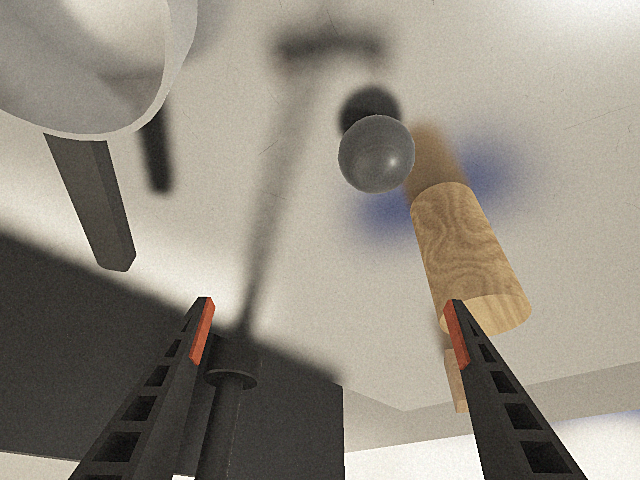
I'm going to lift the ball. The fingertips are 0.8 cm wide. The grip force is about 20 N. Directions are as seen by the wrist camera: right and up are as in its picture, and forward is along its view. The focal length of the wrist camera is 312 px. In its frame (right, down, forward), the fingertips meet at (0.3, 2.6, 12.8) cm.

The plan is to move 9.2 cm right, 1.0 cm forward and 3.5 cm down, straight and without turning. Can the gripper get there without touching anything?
Yes
